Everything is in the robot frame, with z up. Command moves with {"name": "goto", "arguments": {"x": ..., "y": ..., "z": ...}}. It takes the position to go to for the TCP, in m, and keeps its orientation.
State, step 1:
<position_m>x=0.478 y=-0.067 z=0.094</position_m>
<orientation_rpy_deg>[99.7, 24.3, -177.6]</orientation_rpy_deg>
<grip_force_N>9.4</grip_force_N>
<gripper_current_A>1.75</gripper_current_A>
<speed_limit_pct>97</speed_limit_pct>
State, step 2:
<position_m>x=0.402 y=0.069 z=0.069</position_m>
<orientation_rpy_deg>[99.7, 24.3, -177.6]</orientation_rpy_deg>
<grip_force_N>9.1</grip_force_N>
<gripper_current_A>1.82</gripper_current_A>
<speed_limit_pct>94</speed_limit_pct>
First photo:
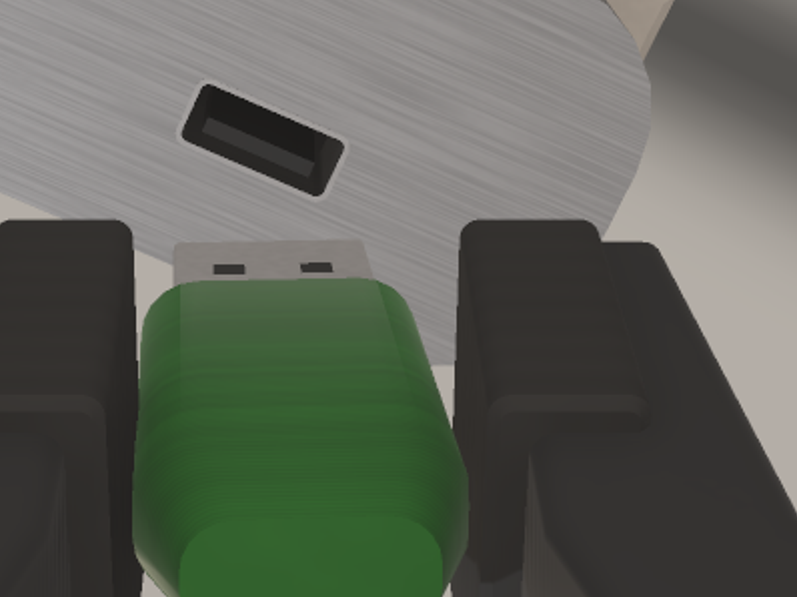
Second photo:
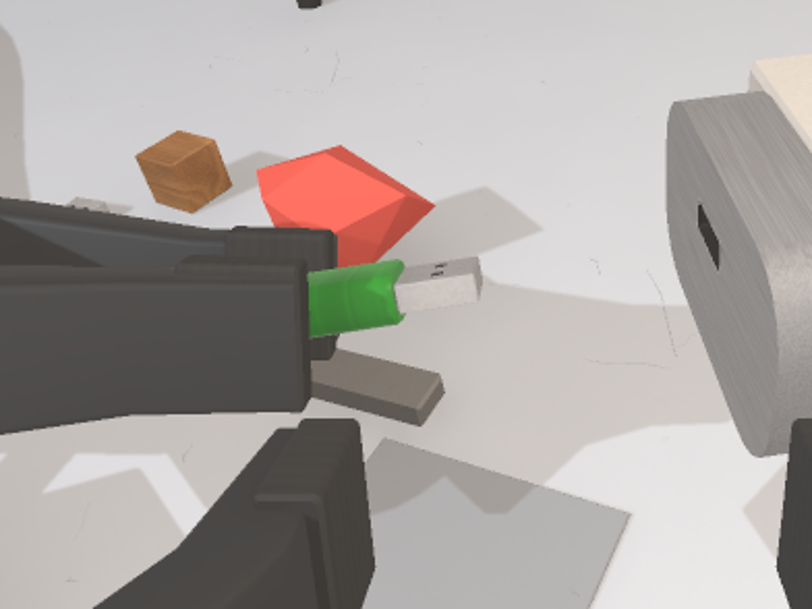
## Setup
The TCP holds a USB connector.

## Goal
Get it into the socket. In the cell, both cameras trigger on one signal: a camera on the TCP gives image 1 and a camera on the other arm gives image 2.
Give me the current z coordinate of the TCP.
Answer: 0.069 m
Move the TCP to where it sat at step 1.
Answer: {"name": "goto", "arguments": {"x": 0.478, "y": -0.067, "z": 0.094}}
